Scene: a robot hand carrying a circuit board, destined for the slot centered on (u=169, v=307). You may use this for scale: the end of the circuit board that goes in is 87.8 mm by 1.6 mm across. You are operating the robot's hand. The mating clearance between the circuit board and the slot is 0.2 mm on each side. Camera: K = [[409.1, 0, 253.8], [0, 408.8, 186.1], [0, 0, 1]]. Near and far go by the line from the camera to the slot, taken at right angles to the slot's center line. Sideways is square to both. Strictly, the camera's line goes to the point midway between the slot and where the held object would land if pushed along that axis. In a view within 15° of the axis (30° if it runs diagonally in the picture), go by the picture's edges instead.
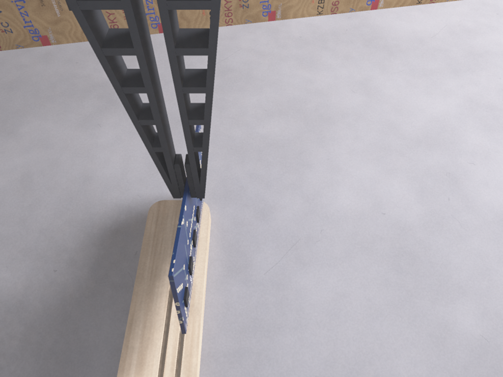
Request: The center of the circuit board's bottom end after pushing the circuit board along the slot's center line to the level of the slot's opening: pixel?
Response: (198, 251)
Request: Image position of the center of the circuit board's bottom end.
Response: (196, 243)
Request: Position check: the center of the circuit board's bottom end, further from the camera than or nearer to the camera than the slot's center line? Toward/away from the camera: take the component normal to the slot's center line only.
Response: Further
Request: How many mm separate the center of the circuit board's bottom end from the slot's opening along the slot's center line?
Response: 8 mm
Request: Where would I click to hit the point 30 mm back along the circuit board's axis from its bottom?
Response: (189, 195)
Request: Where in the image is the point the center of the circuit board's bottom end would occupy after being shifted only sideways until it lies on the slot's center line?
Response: (165, 300)
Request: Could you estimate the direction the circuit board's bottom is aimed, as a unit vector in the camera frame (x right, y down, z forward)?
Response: [0.00, 0.74, 0.67]
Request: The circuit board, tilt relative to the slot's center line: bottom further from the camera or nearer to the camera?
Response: Nearer
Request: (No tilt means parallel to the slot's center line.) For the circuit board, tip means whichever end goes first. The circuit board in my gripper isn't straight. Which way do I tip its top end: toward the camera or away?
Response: Toward the camera.
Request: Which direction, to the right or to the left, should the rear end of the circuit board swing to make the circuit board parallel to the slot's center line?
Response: Left
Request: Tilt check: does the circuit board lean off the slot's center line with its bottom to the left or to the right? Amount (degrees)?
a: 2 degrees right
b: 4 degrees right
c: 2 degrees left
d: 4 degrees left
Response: d
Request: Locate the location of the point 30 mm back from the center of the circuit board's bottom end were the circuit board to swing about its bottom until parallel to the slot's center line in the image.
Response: (187, 205)
